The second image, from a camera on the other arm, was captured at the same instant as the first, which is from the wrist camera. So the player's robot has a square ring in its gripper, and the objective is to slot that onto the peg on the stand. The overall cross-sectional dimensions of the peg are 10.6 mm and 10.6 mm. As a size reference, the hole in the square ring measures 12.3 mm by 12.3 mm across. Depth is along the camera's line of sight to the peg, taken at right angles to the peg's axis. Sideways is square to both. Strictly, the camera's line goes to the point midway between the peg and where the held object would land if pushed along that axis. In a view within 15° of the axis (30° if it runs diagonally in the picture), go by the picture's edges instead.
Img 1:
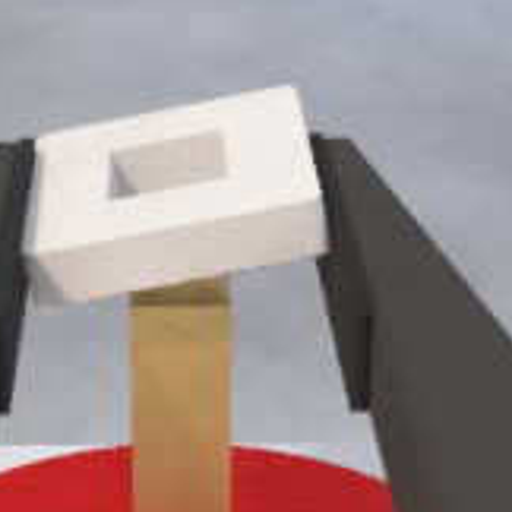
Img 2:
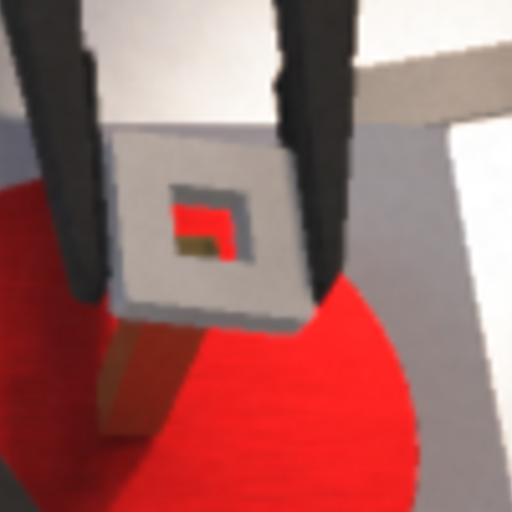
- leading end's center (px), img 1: [179, 216]
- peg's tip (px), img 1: [179, 268]
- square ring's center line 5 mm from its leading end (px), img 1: [169, 174]
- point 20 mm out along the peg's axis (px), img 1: [178, 93]
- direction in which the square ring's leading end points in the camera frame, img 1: [0.22, 0.90, 0.38]
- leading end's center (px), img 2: [195, 242]
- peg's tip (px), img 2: [188, 259]
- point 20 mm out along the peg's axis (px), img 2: [214, 194]
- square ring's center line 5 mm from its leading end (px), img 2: [209, 226]
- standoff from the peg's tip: 6 mm
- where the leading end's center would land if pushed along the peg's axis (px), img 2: [188, 260]
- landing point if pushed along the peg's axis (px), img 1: [179, 267]
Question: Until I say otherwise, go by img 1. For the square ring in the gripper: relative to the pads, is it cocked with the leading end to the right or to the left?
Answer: right
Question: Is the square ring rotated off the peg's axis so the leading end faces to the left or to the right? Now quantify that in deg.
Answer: right, 11.7°
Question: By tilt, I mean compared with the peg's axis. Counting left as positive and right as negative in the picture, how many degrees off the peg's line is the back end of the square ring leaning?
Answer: 11.7°
